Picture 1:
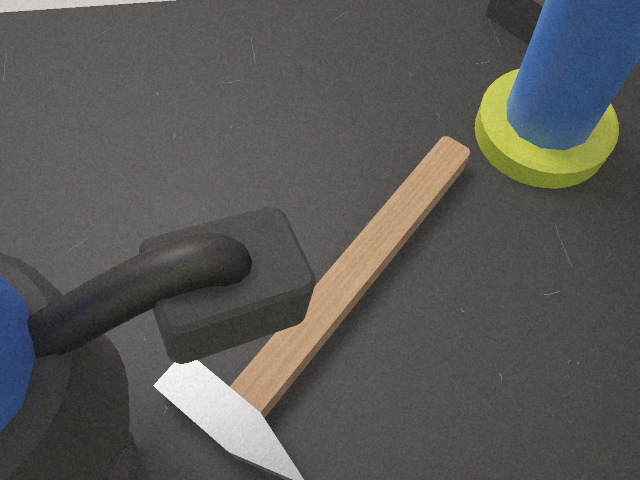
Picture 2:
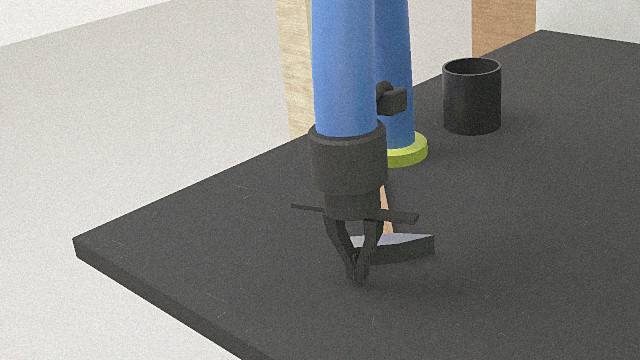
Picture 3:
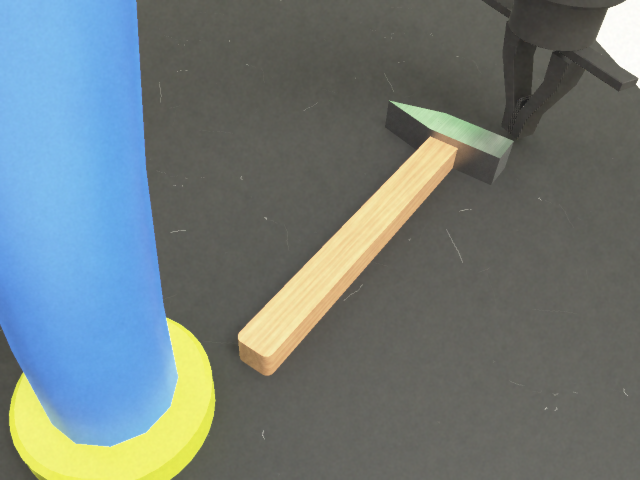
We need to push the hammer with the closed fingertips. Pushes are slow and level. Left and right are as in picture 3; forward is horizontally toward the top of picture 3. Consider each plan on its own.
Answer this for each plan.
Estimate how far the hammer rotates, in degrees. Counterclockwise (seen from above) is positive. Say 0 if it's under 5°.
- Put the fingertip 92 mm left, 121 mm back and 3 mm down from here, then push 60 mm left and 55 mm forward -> -41
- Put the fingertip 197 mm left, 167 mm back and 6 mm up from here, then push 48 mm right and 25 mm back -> 13
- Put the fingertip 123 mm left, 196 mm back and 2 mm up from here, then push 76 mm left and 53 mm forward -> -21
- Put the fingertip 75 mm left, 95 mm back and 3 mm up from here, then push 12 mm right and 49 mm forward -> -21
